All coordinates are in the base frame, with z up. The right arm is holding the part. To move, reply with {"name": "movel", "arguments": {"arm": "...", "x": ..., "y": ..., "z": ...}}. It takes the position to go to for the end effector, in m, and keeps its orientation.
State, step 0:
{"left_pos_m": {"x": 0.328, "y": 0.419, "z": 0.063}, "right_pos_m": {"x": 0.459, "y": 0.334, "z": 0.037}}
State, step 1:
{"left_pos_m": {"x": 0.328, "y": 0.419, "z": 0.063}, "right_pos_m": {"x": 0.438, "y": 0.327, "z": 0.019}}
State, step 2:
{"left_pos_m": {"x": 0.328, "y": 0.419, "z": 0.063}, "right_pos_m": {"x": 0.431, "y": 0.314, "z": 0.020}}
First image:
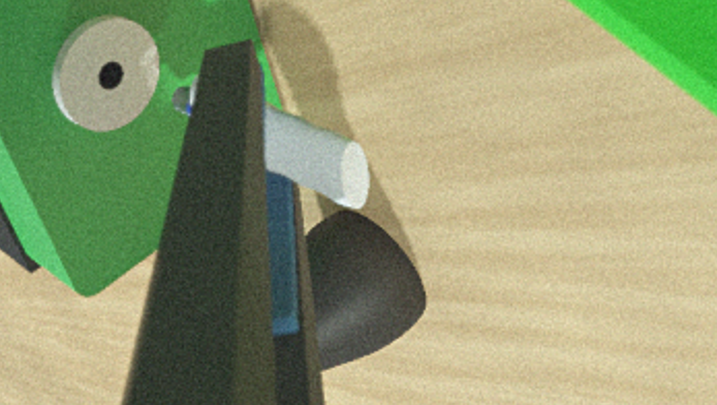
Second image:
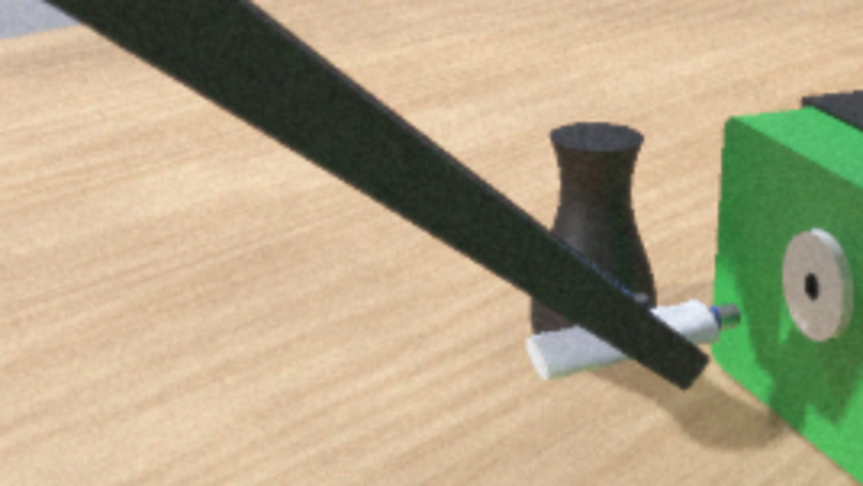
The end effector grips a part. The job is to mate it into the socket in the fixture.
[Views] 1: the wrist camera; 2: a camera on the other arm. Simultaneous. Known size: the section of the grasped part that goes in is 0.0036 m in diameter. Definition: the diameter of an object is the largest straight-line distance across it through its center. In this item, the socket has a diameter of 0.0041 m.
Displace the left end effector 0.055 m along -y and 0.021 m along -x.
{"name": "movel", "arguments": {"arm": "left", "x": 0.307, "y": 0.364, "z": 0.063}}
